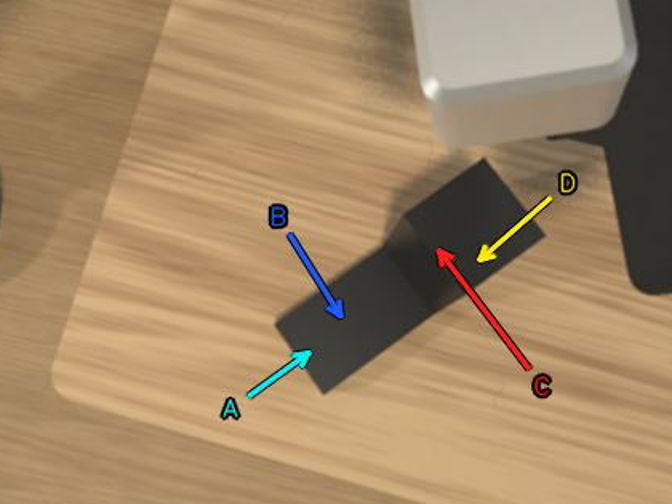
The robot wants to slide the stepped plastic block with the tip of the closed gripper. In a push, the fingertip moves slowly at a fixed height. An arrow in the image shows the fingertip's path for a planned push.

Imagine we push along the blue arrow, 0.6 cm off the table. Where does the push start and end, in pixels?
From [290, 235] to [340, 315]

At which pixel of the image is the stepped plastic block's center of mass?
[433, 259]

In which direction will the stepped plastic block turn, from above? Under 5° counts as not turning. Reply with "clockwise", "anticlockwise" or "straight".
anticlockwise
